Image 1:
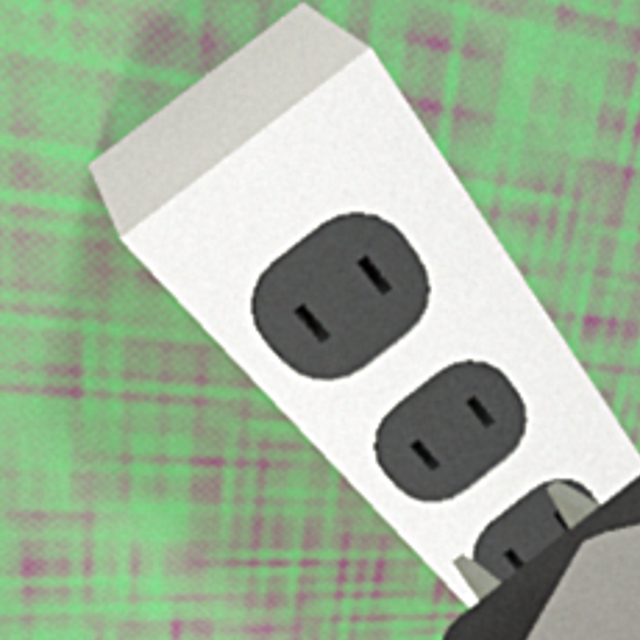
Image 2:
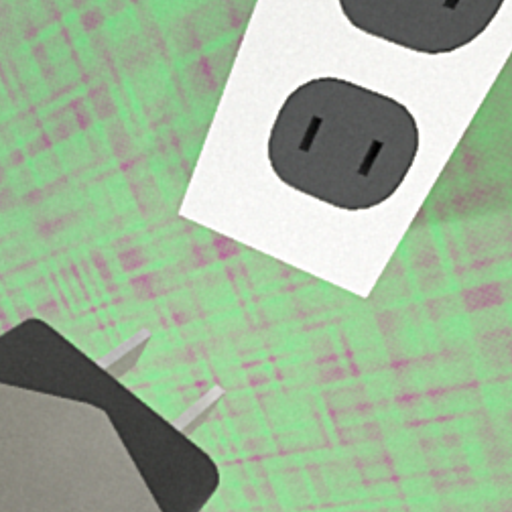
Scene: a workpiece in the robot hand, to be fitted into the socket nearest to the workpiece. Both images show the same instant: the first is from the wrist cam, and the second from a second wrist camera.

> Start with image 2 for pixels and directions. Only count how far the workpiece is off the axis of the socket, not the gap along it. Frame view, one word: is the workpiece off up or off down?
down
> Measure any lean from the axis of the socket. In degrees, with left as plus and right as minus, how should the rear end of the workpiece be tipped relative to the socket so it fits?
-10.3°
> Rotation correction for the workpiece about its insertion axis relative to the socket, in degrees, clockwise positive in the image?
-7.2
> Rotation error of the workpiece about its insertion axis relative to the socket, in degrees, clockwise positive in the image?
+7.2
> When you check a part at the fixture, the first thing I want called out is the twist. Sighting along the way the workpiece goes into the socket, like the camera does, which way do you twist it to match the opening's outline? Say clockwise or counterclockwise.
counterclockwise
